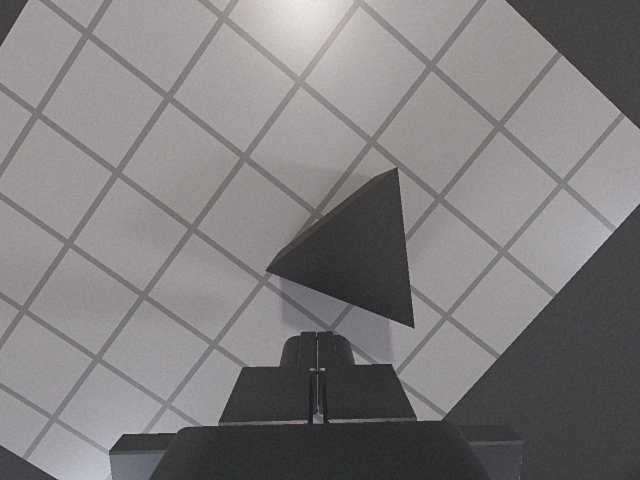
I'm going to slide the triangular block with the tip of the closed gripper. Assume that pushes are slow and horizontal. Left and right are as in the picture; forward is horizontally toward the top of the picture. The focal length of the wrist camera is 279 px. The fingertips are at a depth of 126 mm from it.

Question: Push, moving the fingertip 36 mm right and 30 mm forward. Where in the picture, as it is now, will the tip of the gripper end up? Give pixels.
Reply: (399, 285)

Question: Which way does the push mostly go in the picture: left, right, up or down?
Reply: right

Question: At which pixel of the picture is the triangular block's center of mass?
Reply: (352, 248)

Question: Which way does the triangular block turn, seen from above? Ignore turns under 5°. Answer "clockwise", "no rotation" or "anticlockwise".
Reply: anticlockwise

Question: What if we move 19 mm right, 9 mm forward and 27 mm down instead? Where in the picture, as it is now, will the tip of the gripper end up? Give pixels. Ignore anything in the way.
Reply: (350, 308)

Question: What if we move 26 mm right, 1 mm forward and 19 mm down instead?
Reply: (366, 329)

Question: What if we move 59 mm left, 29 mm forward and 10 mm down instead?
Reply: (191, 281)

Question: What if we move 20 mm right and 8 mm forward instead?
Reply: (361, 333)
